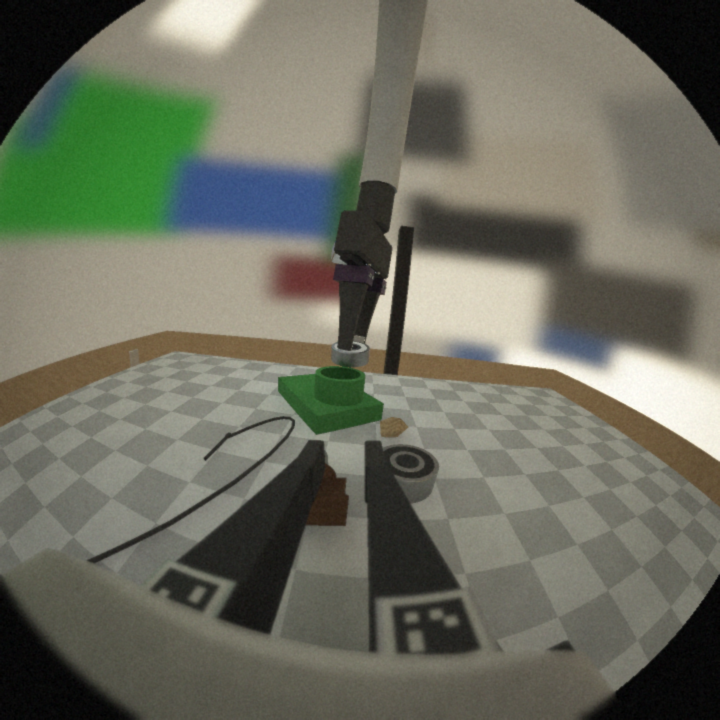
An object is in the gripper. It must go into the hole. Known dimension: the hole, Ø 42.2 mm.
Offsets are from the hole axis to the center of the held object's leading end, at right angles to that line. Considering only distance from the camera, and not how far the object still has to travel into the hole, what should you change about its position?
Move it closer to the camera

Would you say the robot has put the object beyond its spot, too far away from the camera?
Yes

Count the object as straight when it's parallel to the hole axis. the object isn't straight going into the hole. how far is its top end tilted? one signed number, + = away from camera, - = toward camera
-8.9°

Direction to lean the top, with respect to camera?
Away from the camera.
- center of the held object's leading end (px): (349, 359)
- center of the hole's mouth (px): (340, 373)
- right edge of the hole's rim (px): (360, 374)
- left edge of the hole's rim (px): (320, 371)
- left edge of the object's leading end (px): (331, 358)
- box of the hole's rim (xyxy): [320, 367, 360, 379]
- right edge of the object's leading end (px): (368, 360)
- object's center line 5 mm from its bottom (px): (350, 355)
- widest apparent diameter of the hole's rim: 40 px
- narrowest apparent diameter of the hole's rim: 12 px
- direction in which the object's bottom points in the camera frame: [-0.07, 0.92, 0.39]
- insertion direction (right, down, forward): [-0.10, 0.97, 0.24]
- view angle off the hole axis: 73.1°
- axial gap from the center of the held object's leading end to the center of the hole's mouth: 11 mm
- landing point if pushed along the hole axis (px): (349, 369)
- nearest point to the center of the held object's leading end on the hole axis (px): (341, 362)
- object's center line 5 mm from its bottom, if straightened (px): (350, 355)
